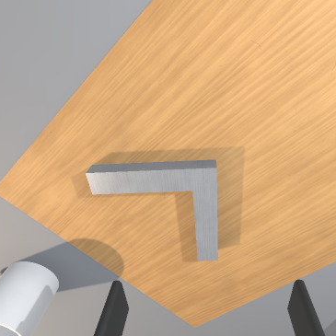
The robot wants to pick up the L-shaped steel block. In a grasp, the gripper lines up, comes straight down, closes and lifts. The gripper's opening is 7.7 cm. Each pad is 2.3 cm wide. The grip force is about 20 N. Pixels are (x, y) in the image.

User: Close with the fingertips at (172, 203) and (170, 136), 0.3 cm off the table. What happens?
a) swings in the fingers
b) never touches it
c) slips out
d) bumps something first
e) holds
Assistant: e
